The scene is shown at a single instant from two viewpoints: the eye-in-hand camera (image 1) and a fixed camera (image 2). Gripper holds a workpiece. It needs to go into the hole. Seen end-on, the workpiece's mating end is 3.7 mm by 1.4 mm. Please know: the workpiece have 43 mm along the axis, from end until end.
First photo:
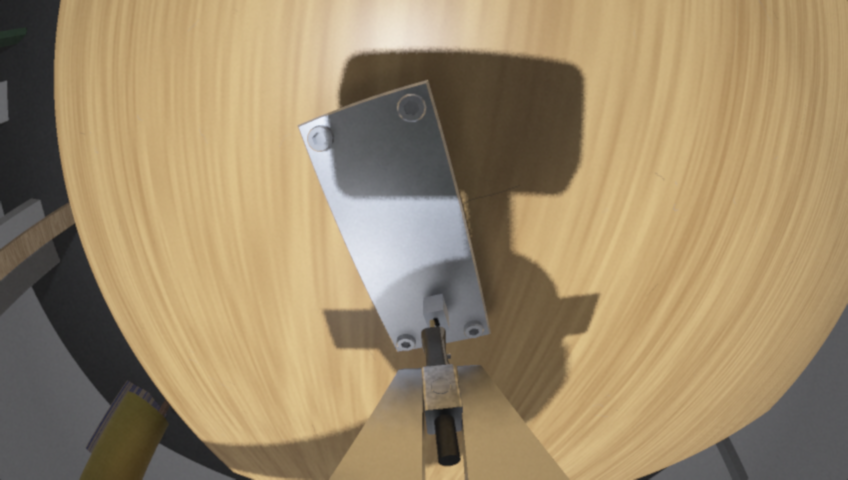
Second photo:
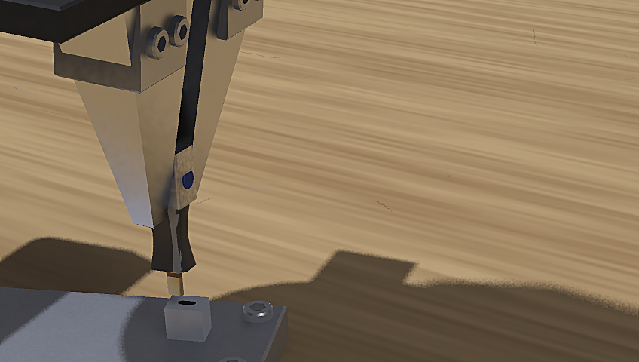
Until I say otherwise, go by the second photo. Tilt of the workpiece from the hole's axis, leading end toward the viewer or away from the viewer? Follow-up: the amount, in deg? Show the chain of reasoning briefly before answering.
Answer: Leading end at (176, 294)
10 mm back along its center line: (172, 251)
If it were straight, that would be at (172, 252)
The difference has a component of 2.1 px away from the viewer
At about 2.13 px/mm, that's 2.1 / 2.13 = 1.0 mm
Its back end leans asin(1.0 / 10) = 6° that way, so its leading end points toward the viewer
So: Toward, 6°

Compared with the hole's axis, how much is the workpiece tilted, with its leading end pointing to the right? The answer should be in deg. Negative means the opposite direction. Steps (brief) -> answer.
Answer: Leading end at (176, 294)
10 mm back along its center line: (172, 251)
If it were straight, that would be at (172, 252)
The difference has a component of 0.5 px to the left
At about 4.75 px/mm, that's 0.5 / 4.75 = 0.1 mm
Its back end leans asin(0.1 / 10) = 1° that way, so its leading end points to the right
So: 1

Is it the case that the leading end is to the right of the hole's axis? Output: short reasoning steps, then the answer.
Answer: Leading end at (176, 294), hole at (186, 302)
Gap along the axis ≈ 2.5 mm
Pushed straight in, it lands at (177, 304)
Its miss has a component of 9.8 px to the left
Scale that way ≈ 4.66 px/mm
Offset = 9.8 / 4.66 = 2.1 mm
So: No

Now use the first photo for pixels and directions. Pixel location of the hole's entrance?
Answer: (436, 322)

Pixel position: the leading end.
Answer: (431, 323)

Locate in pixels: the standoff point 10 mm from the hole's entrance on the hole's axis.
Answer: (437, 346)

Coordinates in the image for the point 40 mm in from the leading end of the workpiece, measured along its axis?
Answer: (448, 450)

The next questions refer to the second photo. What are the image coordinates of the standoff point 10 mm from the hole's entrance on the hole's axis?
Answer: (183, 261)

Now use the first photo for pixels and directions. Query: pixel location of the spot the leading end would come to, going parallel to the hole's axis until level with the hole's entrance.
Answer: (431, 318)

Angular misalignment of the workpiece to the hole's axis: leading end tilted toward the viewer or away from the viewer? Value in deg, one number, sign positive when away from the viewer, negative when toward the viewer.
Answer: 4
